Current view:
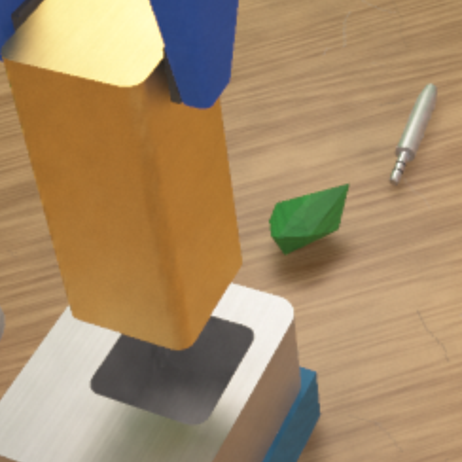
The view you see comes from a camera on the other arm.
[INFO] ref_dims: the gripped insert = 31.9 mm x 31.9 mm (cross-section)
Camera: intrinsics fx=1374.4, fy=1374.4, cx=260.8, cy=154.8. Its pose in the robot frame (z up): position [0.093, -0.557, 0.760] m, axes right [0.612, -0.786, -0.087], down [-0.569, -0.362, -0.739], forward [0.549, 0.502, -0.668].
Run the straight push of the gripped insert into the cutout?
Yes. It's lined up and straight, so push it straight in.
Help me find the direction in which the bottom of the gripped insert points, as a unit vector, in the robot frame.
[0.00, 0.00, -1.00]
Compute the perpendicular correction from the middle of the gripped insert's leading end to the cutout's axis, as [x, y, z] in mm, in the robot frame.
[0.0, -0.2, 0.0]
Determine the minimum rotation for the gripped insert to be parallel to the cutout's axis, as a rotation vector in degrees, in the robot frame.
[0, 0, 0]
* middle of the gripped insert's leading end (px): [157, 285]
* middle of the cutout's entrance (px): [173, 359]
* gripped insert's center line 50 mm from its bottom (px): [125, 124]
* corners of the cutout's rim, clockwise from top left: [146, 295], [260, 329], [202, 429], [83, 390]
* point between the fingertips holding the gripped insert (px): [112, 72]
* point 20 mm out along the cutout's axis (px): [162, 305]
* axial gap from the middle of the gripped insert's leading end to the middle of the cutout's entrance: 2.7 cm
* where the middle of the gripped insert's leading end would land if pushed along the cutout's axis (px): [172, 359]
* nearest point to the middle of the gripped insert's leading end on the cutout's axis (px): [158, 285]
